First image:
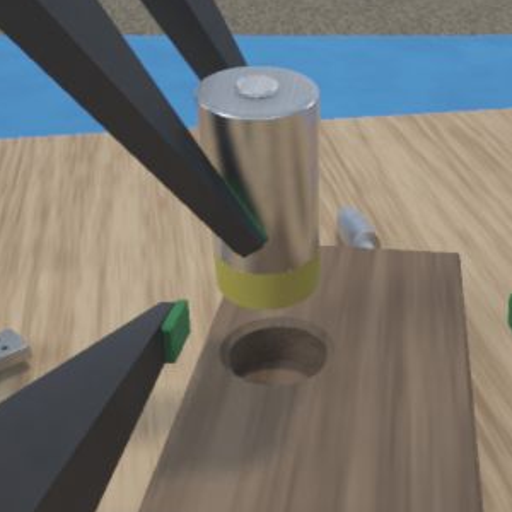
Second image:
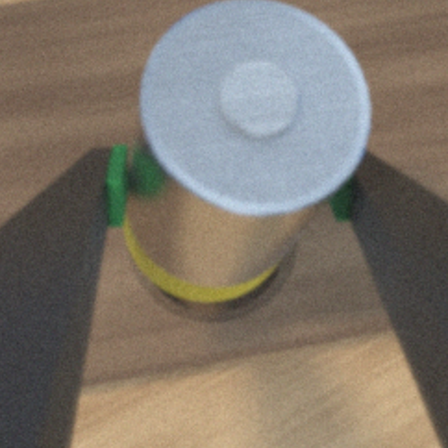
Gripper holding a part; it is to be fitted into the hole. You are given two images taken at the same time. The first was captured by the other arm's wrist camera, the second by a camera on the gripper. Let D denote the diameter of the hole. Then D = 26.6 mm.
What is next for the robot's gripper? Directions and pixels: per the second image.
Swing the part's tail end 6° left, pivoting on its tip. Shift the part 1 mm right and 2 mm up in the image. Then guide it straight in.
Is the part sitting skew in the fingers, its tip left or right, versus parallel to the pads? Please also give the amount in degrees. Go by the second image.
left, 6°
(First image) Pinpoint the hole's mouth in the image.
(277, 349)
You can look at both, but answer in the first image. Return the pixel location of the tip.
(268, 278)
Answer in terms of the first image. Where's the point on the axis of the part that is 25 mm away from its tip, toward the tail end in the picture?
(263, 192)
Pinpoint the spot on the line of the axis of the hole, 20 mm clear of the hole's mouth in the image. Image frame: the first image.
(274, 285)
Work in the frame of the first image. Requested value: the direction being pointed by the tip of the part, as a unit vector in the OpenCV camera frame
[-0.04, 0.75, 0.66]
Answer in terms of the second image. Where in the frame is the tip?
(205, 220)
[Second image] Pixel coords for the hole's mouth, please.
(213, 237)
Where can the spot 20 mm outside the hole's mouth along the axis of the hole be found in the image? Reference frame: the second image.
(215, 209)
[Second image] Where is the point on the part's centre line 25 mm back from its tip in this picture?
(227, 171)
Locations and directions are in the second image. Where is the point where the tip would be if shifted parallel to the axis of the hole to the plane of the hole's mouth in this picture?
(204, 248)
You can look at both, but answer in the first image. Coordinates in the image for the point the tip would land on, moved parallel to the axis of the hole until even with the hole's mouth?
(272, 344)
